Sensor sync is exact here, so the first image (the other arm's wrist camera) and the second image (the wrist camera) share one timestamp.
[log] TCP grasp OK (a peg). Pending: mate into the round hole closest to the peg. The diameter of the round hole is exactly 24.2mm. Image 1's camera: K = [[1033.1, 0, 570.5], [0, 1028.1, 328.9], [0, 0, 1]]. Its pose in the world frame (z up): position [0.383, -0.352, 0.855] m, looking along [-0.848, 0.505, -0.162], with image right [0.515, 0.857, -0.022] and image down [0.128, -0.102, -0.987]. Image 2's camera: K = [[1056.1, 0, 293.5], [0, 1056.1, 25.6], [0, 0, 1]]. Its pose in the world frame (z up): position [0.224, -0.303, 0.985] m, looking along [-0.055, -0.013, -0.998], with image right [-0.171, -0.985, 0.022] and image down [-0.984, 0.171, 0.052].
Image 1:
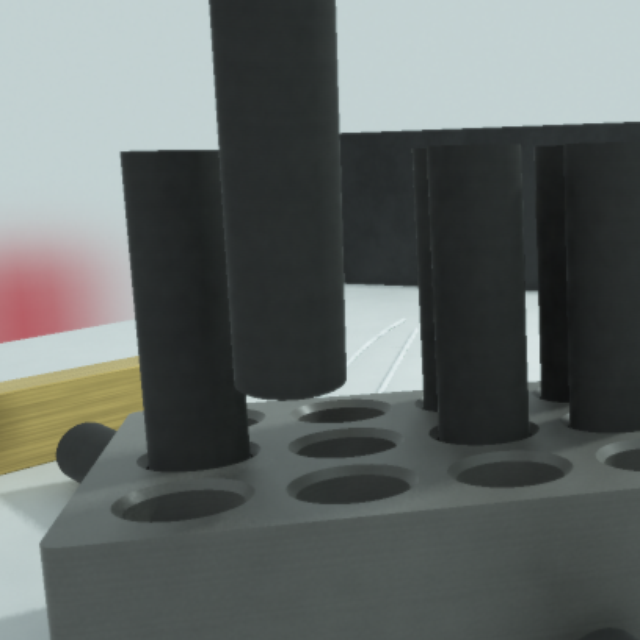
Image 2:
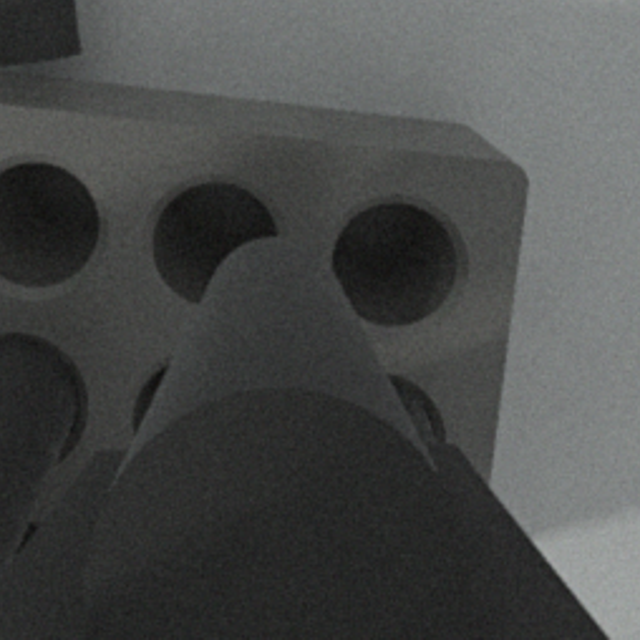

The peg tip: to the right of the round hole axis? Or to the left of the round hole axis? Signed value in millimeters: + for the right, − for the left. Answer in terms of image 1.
-12
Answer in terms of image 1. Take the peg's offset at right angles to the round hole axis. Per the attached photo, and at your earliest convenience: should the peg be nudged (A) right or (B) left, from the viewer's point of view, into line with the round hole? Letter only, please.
A
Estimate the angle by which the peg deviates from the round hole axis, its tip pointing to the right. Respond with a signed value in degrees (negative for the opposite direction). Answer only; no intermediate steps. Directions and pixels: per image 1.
-1
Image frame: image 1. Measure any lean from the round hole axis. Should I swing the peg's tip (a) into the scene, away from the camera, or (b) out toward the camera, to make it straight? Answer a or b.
b
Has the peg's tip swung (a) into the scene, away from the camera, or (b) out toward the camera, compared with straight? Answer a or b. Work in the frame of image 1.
a
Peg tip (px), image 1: (291, 380)
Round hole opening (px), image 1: (353, 482)
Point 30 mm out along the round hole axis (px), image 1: (345, 346)
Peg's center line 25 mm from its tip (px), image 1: (285, 266)
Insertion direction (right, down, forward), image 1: [0.02, 0.99, 0.16]
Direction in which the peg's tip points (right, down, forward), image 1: [-0.04, 0.95, 0.32]
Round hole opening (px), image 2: (215, 247)
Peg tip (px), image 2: (274, 306)
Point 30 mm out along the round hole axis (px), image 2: (205, 296)
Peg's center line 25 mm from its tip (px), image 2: (274, 331)
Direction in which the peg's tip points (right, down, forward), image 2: [-0.02, 0.12, 0.99]
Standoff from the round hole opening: 23 mm
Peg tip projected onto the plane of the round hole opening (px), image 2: (273, 268)
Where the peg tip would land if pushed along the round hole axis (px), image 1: (298, 484)
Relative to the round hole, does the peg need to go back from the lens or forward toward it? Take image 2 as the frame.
Forward toward the lens, 3 mm.
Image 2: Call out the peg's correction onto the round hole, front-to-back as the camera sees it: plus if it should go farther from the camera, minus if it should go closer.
-3 mm
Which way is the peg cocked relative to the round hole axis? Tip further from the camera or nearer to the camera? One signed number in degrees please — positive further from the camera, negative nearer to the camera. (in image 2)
+10
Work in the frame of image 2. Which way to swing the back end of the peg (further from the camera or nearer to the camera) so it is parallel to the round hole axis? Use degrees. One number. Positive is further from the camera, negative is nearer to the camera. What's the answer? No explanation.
+10
